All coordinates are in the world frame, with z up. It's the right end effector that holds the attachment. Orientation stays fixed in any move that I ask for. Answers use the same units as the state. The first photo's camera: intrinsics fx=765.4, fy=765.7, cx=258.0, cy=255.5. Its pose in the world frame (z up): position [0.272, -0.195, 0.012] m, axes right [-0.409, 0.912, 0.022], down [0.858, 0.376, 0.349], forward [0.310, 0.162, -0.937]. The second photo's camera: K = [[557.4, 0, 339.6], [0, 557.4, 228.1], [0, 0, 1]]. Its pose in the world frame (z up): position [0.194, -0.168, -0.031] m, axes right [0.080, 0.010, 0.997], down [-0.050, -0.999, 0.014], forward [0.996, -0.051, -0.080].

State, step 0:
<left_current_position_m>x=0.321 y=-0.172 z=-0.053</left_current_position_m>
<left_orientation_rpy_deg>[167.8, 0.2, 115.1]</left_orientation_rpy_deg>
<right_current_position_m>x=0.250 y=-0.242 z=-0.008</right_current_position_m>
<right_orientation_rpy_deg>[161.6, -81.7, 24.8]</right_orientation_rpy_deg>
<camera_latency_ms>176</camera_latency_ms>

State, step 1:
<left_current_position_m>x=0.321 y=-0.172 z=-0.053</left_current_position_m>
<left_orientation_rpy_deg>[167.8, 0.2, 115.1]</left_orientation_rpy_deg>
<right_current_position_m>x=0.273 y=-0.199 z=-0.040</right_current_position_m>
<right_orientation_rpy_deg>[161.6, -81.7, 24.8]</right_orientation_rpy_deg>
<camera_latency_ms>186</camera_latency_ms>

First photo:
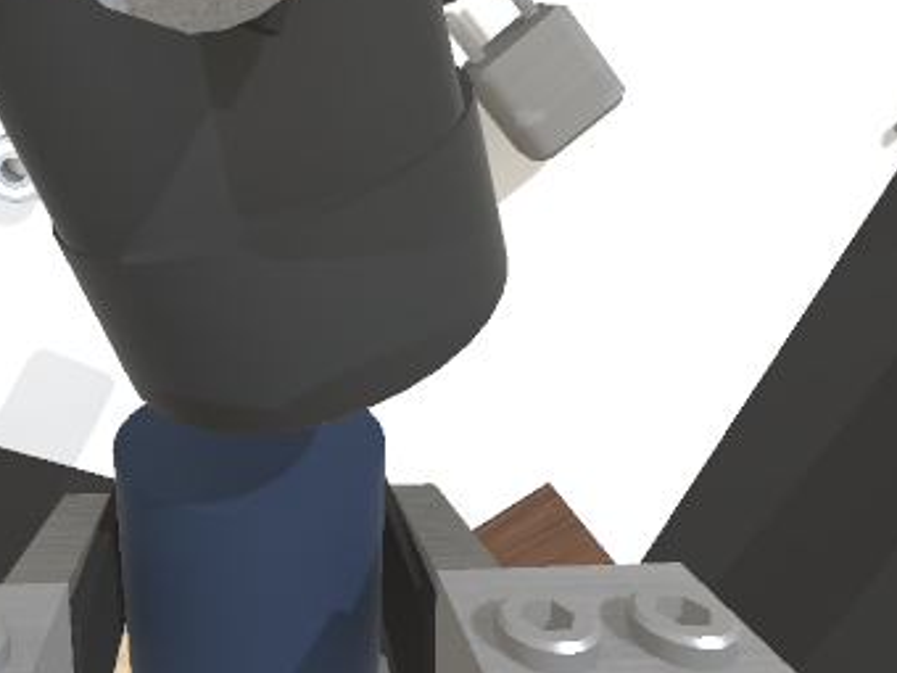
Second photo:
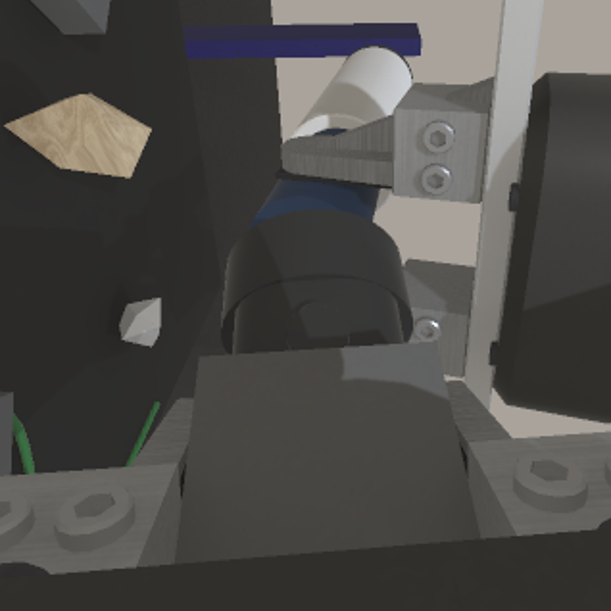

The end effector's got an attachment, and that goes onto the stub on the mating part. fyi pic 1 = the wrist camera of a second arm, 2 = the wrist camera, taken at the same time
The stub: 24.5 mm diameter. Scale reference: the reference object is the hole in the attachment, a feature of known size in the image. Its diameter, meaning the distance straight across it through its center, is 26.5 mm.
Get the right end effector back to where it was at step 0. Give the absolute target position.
x=0.250 y=-0.242 z=-0.008
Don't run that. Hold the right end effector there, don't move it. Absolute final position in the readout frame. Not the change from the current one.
x=0.273 y=-0.199 z=-0.040
